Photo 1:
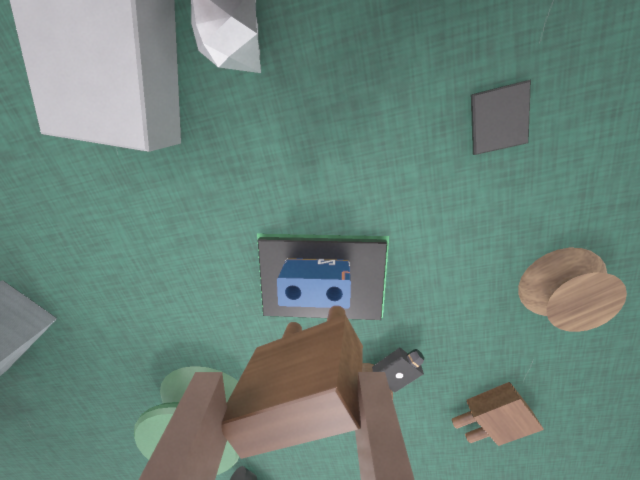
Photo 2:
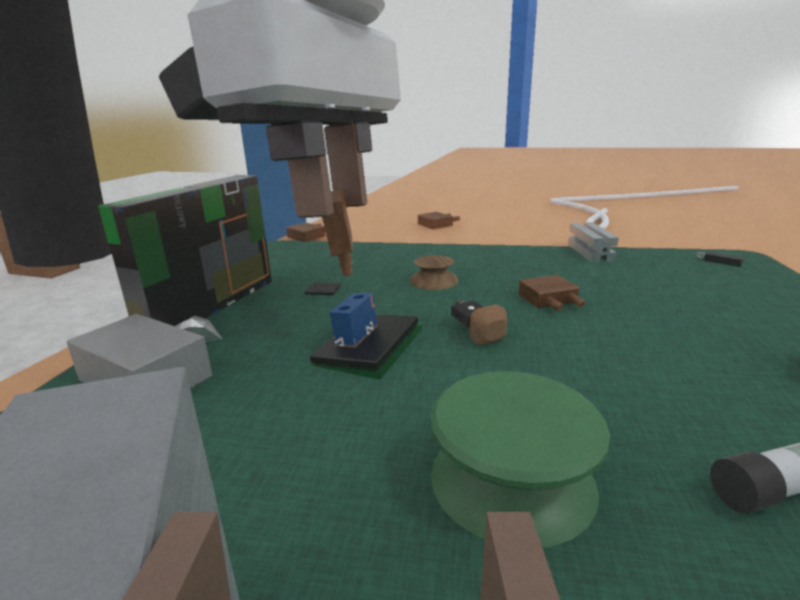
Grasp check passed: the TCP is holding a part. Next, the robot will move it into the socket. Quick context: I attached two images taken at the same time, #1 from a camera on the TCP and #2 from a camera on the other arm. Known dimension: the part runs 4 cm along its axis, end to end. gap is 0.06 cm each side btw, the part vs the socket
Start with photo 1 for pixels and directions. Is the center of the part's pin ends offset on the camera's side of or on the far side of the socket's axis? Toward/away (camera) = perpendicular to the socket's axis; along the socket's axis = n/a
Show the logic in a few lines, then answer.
Photo 1: leading end at (315, 319), socket at (313, 293)
Photo 2: leading end at (347, 269), socket at (351, 302)
Let g be the gap along the axis, d the offset away from photo 1's camera, and s the offset to the right in photo 1
s ≈ 2.1 mm
In photo 1 it looks 8.4 mm out along the axis: 0.49 g + 0.87 d - 0.02 s = 8.4
In photo 2 it looks 17.9 mm out along the axis: 0.94 g - 0.22 d + 0.26 s = 17.9
Solving: g = 18.3 mm, d = -0.6 mm
Answer: Camera's side

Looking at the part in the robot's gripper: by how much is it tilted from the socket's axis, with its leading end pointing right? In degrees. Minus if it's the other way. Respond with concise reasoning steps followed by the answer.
Leading end at (315, 319)
30 mm back along its center line: (294, 391)
If it were straight, that would be at (305, 393)
The difference has a component of 11.1 px left
At about 4.24 px/mm, that's 11.1 / 4.24 = 2.6 mm
Its tail end leans asin(2.6 / 30) = 5° that way, so its leading end points right
Answer: 5

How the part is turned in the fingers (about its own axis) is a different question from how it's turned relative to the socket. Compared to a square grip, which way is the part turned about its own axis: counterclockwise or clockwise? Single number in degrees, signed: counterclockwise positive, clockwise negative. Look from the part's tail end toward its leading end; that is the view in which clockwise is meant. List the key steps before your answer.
Across its leading end, its midline runs from (288, 330) to (344, 308)
Square in the fingers, that would run from (284, 317) to (347, 322)
So it's rolled about 28° counterclockwise
Answer: 28

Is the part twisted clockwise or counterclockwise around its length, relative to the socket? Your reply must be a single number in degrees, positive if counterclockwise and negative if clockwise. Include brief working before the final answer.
Across its leading end, its midline runs from (288, 330) to (344, 308)
Matched to the socket, that would run from (284, 317) to (347, 322)
So it's rolled about 28° counterclockwise
Answer: 28

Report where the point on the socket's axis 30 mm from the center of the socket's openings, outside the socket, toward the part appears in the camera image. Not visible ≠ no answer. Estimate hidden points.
(305, 343)

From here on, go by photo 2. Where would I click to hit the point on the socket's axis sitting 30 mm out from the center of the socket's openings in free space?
(342, 249)

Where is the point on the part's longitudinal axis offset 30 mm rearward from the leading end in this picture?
(335, 214)

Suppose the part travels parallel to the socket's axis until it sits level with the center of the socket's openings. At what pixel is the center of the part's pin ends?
(353, 300)

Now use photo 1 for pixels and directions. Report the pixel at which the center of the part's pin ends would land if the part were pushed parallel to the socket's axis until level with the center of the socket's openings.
(319, 292)

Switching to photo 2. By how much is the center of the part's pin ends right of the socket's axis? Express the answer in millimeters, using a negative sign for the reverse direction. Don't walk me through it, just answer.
0.8

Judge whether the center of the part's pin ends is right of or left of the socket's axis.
Right
